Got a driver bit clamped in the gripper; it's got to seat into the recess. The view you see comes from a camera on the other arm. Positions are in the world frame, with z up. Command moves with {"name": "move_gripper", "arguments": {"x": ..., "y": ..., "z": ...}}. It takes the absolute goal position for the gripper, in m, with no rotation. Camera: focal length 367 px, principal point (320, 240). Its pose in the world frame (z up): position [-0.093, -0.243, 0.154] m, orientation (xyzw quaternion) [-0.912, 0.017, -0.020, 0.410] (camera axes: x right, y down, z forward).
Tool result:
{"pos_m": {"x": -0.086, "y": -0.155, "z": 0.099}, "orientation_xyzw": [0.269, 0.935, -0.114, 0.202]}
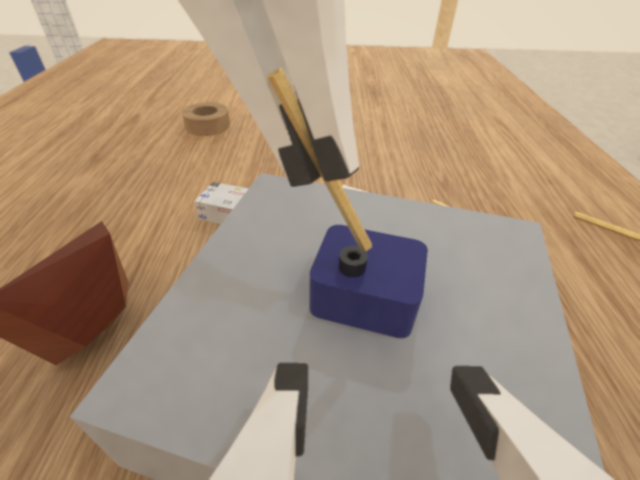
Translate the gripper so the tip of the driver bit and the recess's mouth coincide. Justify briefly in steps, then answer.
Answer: Now at {"x": -0.086, "y": -0.155, "z": 0.099}
Move by {"x": -0.004, "y": 0.001, "z": -0.005}
x: -0.086 - 0.004 = -0.090
y: -0.155 + 0.001 = -0.154
z: 0.099 - 0.005 = 0.094
=> {"name": "move_gripper", "arguments": {"x": -0.090, "y": -0.154, "z": 0.094}}
